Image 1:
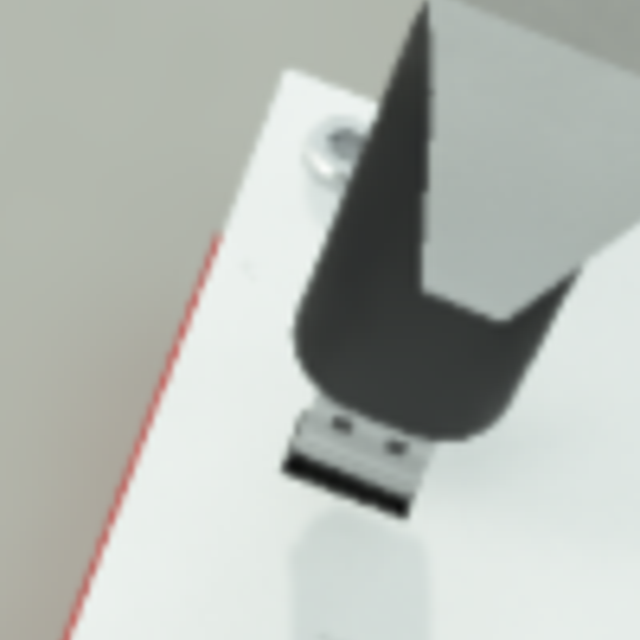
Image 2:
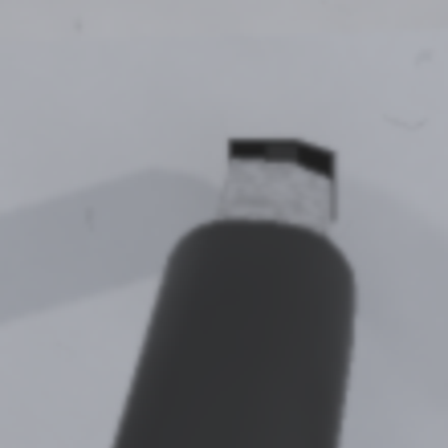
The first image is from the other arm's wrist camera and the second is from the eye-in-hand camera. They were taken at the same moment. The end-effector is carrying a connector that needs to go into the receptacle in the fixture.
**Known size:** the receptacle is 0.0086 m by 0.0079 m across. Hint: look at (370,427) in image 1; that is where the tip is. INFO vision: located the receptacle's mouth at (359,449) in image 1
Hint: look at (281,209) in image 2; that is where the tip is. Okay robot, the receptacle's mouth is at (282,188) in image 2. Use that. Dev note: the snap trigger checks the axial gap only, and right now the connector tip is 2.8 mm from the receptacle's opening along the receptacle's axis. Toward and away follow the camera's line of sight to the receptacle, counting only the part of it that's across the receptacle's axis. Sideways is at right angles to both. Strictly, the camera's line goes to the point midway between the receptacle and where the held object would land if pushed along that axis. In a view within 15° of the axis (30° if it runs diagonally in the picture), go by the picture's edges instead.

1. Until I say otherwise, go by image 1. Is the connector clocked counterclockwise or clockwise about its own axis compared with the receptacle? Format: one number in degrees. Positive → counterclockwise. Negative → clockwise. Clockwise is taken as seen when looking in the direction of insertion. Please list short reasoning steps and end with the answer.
Across its tip, its midline runs from (310,402) to (429,451)
Matched to the receptacle, that would run from (310,404) to (430,450)
So it's rolled about 2° clockwise
So: -2

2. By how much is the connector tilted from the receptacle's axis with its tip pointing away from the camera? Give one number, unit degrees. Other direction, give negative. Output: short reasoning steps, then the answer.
Tip at (370,427)
10 mm back along its center line: (403,354)
If it were straight, that would be at (411,335)
The difference has a component of 19.4 px toward the camera
At about 13.22 px/mm, that's 19.4 / 13.22 = 1.5 mm
Its back end leans asin(1.5 / 10) = 9° that way, so its tip points away from the camera
So: 9

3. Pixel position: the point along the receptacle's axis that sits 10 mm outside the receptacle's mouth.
(400,359)

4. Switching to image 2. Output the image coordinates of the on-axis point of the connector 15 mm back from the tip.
(255,329)

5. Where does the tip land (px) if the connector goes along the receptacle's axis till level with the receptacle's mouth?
(279,188)

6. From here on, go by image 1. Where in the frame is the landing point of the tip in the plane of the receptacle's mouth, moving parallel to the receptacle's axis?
(358,452)

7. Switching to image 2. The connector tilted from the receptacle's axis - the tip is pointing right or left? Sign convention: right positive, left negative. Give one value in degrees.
8
